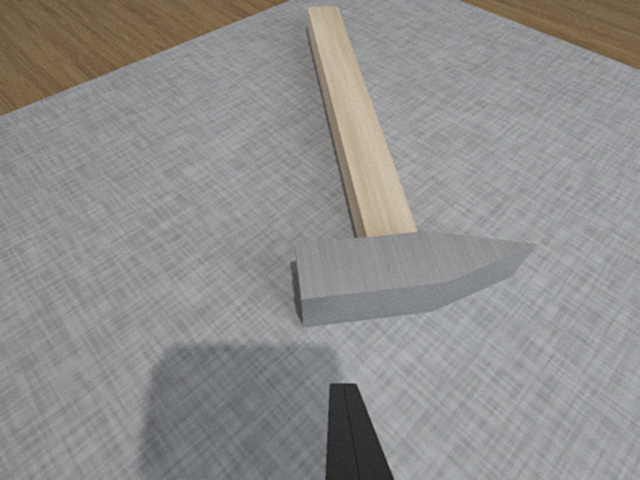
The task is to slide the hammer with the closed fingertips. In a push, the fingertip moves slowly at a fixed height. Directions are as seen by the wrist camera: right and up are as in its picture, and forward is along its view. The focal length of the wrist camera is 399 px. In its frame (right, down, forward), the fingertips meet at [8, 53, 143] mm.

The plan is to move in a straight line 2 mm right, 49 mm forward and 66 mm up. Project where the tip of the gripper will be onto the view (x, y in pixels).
[341, 214]

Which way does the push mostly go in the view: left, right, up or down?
up

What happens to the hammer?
It slides, and turns clockwise by about 35° (seen from above).

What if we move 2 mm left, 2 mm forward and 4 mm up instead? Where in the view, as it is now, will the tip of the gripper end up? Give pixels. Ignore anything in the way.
[335, 374]

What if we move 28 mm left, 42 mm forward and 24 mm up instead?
[277, 301]

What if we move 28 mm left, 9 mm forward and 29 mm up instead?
[268, 303]
